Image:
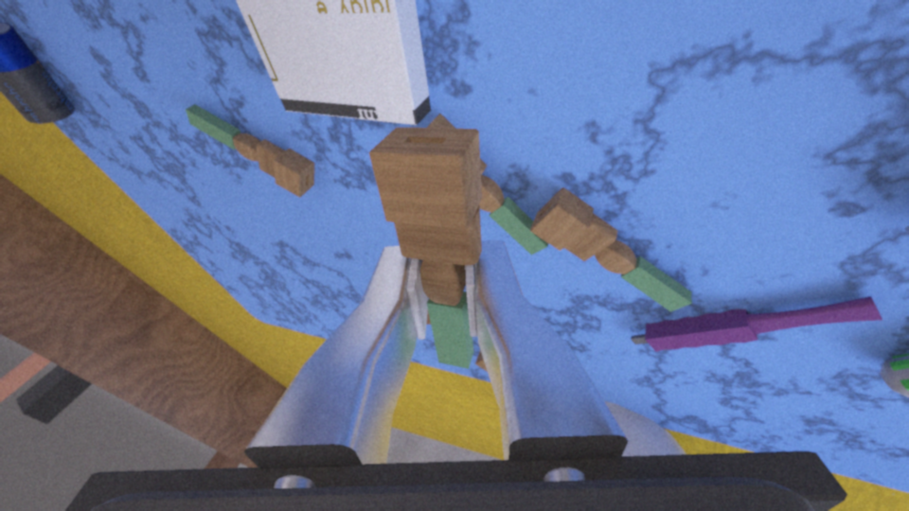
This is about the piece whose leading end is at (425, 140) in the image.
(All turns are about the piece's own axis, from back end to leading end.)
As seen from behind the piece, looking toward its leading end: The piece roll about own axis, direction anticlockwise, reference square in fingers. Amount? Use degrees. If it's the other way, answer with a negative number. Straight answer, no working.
+17
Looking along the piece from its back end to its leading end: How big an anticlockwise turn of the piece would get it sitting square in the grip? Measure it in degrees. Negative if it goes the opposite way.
-17
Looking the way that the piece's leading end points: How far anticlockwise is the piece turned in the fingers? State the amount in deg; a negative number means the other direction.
+17
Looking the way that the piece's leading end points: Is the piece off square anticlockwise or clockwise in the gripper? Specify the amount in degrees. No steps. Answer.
17° anticlockwise
